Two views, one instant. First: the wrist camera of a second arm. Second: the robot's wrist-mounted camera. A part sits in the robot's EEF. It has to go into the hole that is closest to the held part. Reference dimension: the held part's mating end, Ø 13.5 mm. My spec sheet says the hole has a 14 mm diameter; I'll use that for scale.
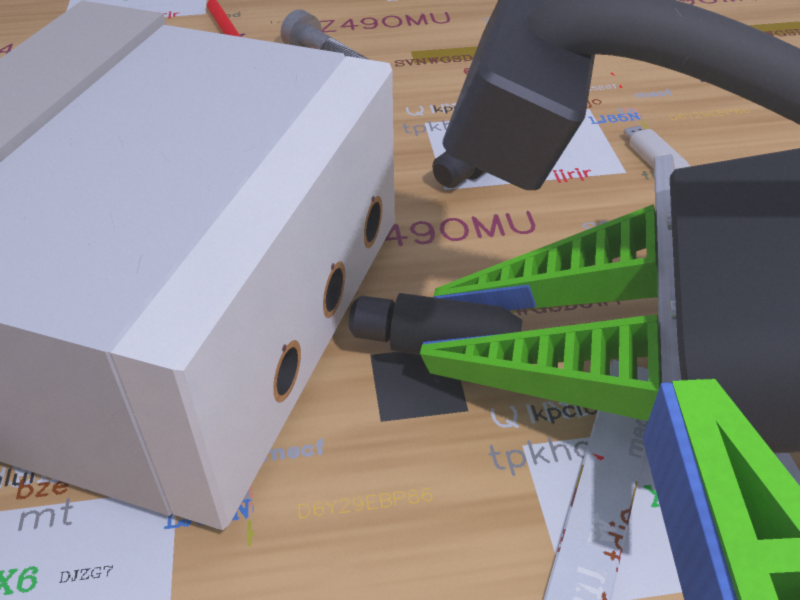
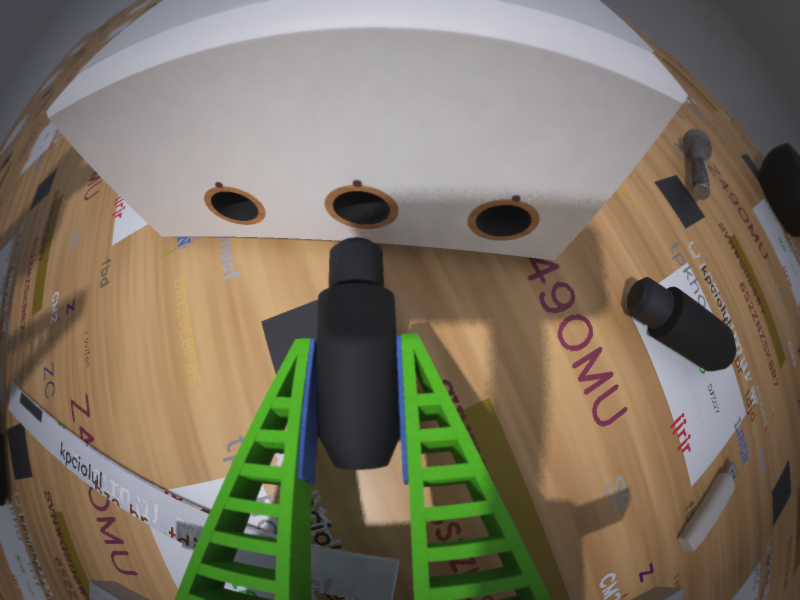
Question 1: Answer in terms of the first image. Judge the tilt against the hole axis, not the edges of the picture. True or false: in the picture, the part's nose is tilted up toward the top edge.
False
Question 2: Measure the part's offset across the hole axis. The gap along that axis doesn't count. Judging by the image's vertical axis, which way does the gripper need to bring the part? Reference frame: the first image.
Up
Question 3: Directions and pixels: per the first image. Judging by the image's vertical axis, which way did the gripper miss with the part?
Down
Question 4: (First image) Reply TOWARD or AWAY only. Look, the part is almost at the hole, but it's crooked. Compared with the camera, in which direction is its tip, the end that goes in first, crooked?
TOWARD
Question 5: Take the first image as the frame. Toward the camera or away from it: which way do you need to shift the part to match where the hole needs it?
Toward
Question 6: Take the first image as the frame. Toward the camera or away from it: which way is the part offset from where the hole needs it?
Away
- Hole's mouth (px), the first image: [334, 289]
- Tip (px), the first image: [352, 315]
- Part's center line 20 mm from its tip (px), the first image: [414, 324]
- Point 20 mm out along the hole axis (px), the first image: [395, 304]
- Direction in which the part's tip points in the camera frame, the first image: [-0.98, -0.13, 0.14]
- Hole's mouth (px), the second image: [361, 208]
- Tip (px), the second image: [356, 246]
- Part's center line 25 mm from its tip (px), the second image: [356, 343]
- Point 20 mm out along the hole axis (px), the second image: [349, 285]
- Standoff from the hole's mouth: 6.0 mm
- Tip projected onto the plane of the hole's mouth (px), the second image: [359, 227]
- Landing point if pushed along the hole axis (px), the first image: [334, 311]
